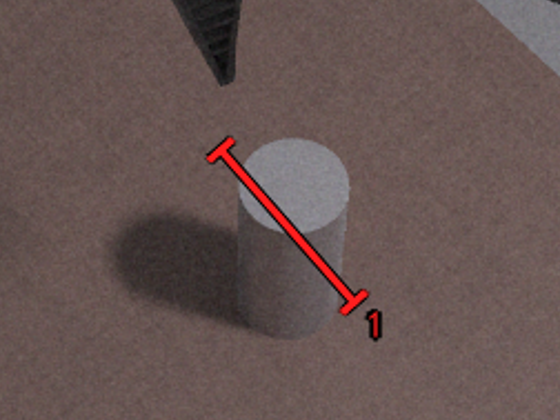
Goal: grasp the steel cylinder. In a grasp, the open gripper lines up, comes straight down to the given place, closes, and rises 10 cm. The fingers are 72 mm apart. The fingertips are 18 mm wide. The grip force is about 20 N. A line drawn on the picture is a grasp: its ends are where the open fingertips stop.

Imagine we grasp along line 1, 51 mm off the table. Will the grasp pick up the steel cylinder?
Yes.
